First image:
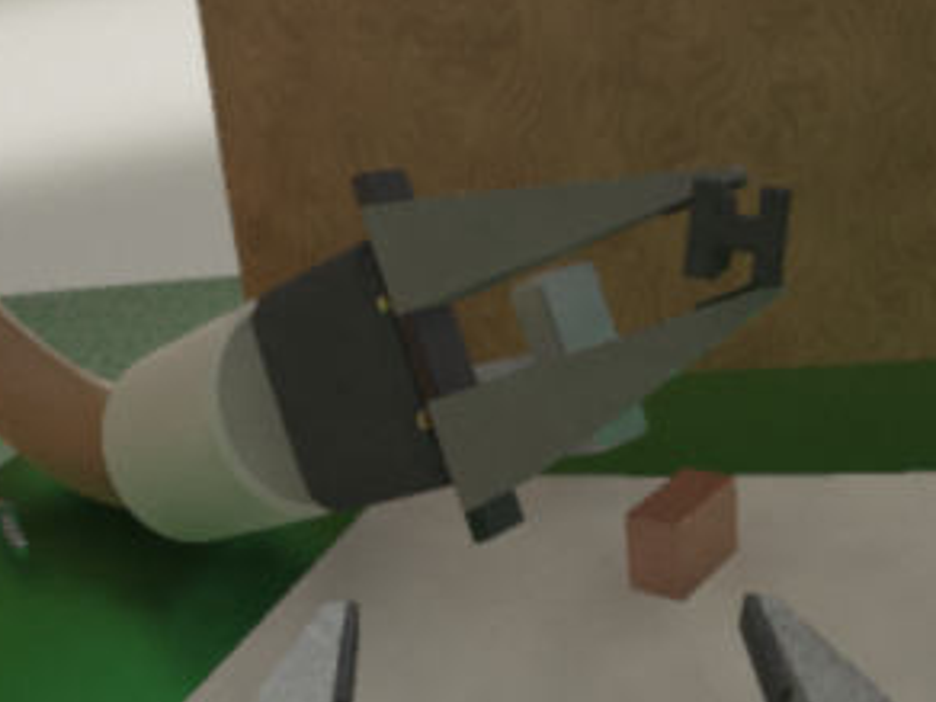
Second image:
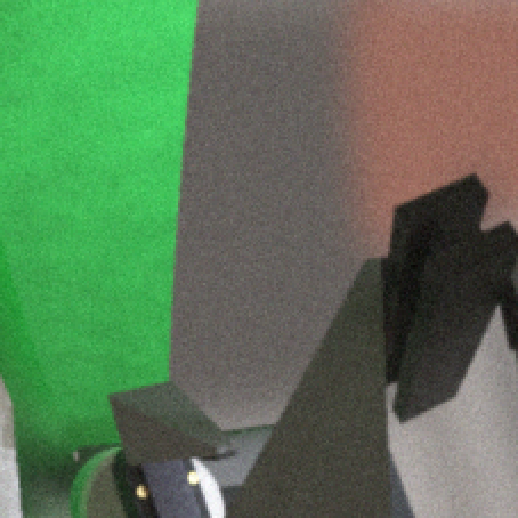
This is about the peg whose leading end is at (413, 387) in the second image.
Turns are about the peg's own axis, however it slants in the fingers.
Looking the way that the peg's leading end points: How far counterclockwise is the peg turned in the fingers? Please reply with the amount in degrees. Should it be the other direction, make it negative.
+26.6

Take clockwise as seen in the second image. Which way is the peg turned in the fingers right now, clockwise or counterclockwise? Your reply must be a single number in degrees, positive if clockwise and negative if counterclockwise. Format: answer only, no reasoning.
-26.6

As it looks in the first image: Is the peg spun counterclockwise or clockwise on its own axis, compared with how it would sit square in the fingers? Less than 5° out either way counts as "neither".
clockwise

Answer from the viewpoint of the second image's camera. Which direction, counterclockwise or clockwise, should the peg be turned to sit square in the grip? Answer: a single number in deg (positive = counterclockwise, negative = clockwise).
-26.6
